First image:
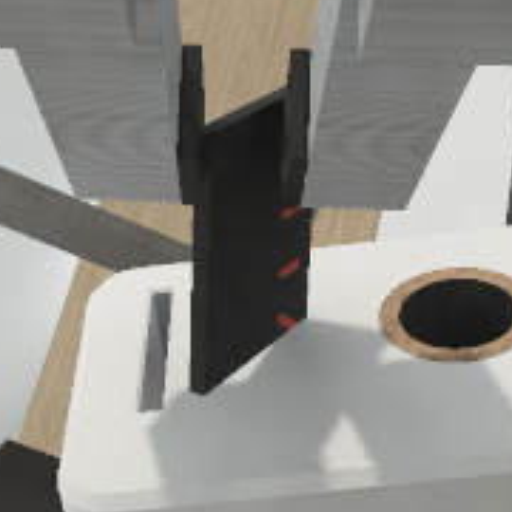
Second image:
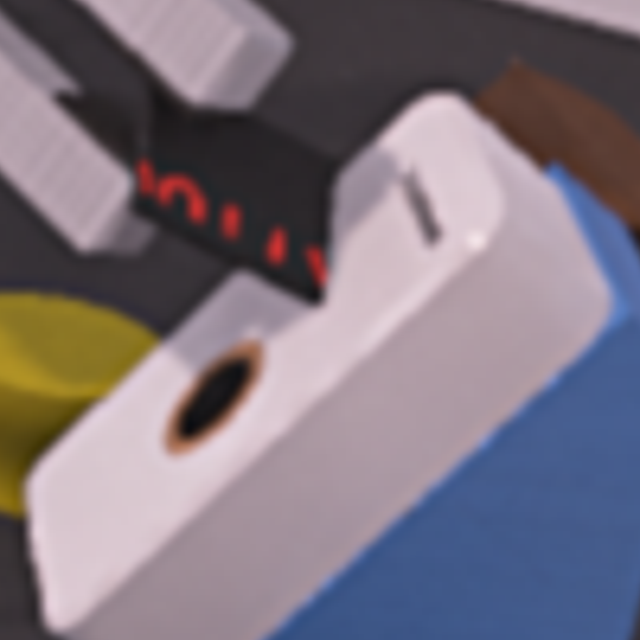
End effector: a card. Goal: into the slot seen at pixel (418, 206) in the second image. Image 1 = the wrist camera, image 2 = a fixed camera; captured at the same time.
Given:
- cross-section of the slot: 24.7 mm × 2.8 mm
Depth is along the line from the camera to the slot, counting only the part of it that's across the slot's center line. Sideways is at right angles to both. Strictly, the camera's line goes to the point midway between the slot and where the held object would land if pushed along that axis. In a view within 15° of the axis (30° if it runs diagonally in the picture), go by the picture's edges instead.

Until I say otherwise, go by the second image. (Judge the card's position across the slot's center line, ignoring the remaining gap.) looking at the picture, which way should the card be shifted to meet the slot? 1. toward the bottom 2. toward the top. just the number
2
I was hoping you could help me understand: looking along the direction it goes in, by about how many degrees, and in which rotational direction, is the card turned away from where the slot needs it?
31° clockwise
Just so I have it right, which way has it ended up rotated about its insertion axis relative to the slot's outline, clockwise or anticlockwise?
Clockwise
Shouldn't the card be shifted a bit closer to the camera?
Yes
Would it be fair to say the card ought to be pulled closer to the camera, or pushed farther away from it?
pulled
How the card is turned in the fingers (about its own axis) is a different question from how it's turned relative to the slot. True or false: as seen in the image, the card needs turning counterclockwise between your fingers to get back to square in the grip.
True
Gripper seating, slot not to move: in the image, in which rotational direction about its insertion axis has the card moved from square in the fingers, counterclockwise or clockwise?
Clockwise
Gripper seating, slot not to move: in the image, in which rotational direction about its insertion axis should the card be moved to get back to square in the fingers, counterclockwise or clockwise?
Counterclockwise
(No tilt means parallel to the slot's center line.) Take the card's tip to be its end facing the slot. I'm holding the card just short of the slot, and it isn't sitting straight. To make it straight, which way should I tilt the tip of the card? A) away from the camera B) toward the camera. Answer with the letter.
B
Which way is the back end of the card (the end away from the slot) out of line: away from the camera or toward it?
Toward it
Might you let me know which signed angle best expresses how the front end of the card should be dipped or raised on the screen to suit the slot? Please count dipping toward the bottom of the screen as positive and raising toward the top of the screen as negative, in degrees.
+11°
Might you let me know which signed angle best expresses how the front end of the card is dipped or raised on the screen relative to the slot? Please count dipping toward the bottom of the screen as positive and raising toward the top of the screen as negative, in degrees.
-11°
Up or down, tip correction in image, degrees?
Down 11°
